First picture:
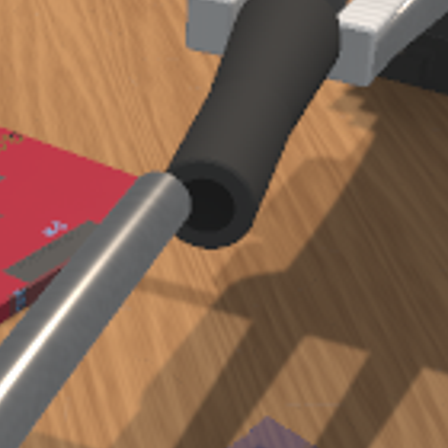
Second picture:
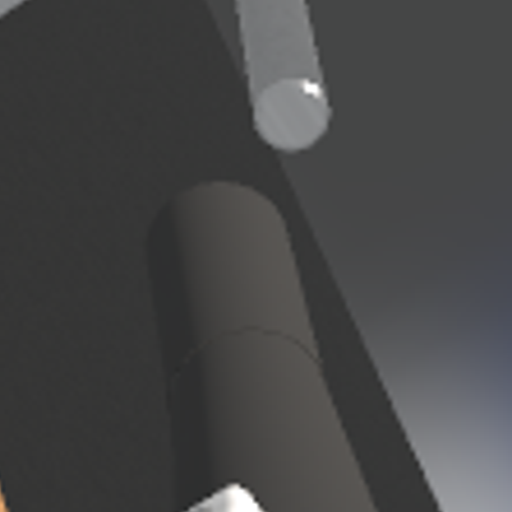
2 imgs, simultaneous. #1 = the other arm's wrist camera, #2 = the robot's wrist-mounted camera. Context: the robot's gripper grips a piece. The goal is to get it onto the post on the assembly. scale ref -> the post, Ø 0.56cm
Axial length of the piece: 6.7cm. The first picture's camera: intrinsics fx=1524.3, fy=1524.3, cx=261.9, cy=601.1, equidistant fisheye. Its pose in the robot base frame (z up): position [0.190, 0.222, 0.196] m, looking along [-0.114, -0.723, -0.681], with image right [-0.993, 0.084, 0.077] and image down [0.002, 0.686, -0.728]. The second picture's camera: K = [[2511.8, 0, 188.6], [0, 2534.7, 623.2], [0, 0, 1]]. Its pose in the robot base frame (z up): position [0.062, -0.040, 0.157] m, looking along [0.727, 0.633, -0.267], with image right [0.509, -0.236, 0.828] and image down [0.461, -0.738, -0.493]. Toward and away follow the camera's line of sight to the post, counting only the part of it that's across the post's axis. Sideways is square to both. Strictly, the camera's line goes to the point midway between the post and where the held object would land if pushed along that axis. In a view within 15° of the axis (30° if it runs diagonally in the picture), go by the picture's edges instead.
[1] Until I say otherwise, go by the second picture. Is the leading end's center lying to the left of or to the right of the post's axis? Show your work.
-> Leading end at (216, 246), post at (292, 117)
Gap along the axis ≈ 13.6 mm
Pushed straight on, it lands at (209, 175)
Its miss has a component of 90.6 px left
Scale that way ≈ 13.46 px/mm
Offset = 90.6 / 13.46 = 6.7 mm
So: Left
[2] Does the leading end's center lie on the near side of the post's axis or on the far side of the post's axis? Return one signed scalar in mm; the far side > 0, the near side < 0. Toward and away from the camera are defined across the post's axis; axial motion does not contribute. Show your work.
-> The second picture: leading end at (216, 246), post at (292, 117)
The first picture: leading end at (204, 205), post at (162, 197)
Let g be the gap along the axis, d the offset away from the second picture's camera, and s the offset to the right in the second picture
s ≈ -6.7 mm
In the second picture it looks 7.6 mm out along the axis: 0.34 g + 0.94 d + 0.05 s = 7.6
In the first picture it looks 2.0 mm out along the axis: 0.55 g - 0.7 d + 0.46 s = 2.0
Solving: g = 13.7 mm, d = 3.5 mm
So: 3.5
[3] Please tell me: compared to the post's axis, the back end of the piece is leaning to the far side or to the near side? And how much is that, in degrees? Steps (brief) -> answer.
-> If it were straight, the piece would be seen about 23° from end-on
It's seen about 28° from end-on
Its back end leans 28 - 23 = 5° to the far side, so its leading end points to the near side
So: Far side, 5 degrees
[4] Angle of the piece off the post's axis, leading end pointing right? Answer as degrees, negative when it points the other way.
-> -3
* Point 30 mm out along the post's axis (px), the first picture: (261, 75)
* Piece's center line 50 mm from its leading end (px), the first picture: (291, 29)
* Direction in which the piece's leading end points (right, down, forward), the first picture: [-0.18, 0.66, -0.73]
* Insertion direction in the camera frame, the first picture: [-0.29, 0.64, -0.71]
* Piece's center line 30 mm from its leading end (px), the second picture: (264, 480)
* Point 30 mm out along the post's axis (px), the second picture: (323, 280)
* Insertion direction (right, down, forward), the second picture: [-0.03, -0.51, 0.86]
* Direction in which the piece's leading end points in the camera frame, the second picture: [-0.09, -0.59, 0.80]
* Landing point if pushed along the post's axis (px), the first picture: (156, 270)
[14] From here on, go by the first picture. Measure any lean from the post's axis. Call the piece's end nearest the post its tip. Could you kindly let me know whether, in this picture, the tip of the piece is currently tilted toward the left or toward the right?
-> The tip is tilted toward the right.
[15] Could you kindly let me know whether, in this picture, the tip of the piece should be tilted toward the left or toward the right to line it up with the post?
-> The tip should be tilted toward the left.
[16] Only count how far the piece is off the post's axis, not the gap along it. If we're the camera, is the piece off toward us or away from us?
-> away from us
